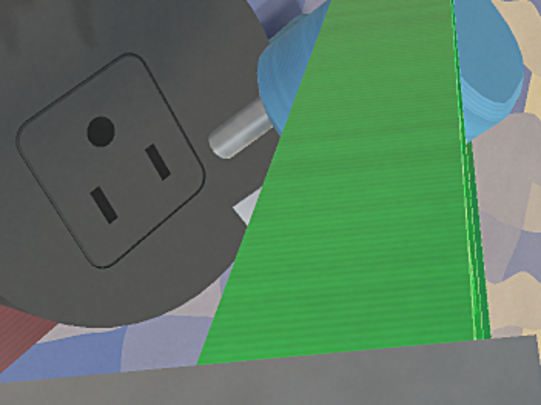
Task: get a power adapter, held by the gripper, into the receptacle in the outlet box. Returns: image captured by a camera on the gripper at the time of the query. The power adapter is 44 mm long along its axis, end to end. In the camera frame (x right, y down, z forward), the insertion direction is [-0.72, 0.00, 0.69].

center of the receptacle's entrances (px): [117, 159]
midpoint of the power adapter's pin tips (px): [243, 176]
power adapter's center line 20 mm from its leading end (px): [337, 110]
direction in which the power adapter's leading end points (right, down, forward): [-0.74, 0.52, 0.43]
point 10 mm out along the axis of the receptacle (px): [148, 162]
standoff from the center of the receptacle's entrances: 36.6 mm
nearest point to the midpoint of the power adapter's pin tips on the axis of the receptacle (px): [245, 171]
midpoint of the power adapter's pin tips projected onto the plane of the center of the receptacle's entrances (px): [115, 163]
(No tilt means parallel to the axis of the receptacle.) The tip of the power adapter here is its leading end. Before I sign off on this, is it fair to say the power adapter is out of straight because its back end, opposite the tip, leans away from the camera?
Yes
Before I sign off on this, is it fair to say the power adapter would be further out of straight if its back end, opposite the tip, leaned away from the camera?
Yes
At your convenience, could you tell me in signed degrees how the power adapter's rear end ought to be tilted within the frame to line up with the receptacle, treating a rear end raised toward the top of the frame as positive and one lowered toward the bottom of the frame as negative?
-32.4°
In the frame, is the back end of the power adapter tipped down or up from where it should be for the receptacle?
up
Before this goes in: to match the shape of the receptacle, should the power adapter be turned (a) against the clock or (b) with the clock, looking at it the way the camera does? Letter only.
a
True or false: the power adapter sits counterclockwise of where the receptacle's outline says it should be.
False.
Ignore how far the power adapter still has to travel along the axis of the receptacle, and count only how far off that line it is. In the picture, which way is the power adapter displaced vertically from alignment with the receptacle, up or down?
Down
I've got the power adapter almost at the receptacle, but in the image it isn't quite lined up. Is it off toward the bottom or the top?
bottom
